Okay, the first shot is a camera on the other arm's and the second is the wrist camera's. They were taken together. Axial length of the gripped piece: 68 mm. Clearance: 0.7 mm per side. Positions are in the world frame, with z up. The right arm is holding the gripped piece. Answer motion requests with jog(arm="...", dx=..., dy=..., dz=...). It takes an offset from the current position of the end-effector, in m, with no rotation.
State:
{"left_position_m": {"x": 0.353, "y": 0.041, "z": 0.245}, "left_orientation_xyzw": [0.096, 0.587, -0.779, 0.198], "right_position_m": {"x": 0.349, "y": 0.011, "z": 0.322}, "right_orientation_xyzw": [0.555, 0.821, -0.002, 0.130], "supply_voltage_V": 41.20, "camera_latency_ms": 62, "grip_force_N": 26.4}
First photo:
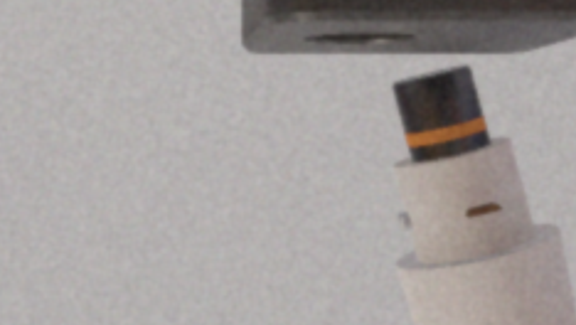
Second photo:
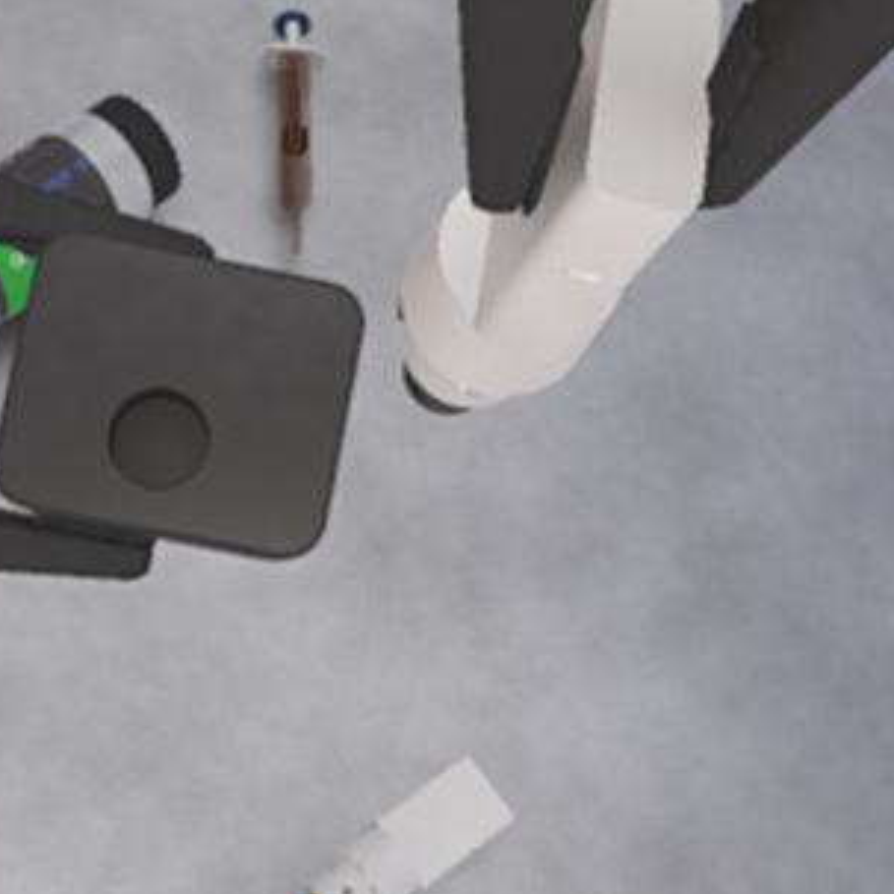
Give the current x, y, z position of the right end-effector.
{"x": 0.349, "y": 0.011, "z": 0.322}

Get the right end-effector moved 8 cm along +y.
jog(arm="right", dx=0.000, dy=0.080, dz=0.000)
